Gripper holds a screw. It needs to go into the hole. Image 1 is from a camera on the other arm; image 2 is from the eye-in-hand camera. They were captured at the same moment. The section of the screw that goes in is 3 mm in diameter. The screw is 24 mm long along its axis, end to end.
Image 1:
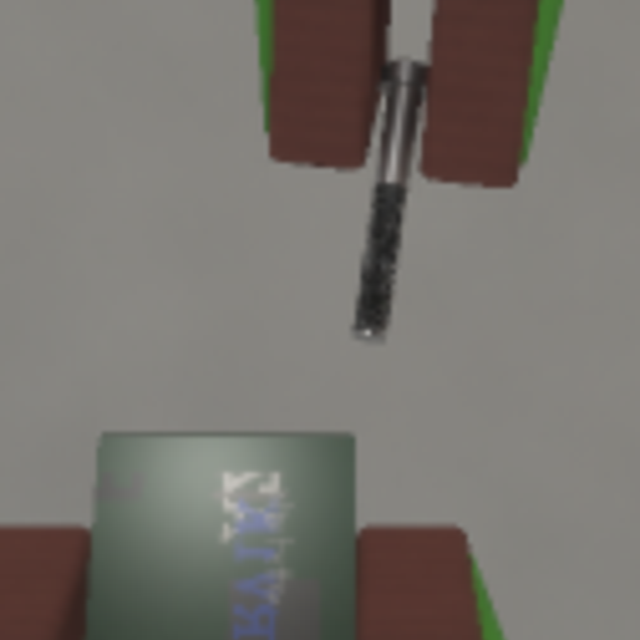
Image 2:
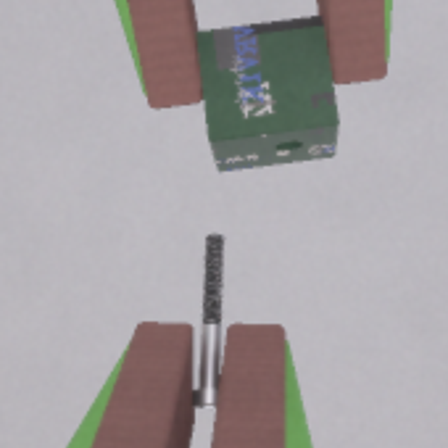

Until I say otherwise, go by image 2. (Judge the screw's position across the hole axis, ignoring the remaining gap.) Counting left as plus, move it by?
-12 mm

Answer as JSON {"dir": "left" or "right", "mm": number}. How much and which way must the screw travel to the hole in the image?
{"dir": "right", "mm": 12}

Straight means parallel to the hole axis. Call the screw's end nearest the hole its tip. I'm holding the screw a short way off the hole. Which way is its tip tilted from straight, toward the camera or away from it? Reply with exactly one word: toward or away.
away

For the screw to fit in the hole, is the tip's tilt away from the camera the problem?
Yes

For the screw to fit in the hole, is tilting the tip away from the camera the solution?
No

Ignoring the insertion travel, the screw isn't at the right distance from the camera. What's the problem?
It's too far from the camera.

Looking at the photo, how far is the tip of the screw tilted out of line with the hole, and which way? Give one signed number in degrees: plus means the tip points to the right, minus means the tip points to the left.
8°

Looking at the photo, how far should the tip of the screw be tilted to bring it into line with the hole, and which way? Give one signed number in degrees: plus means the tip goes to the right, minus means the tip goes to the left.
-8°
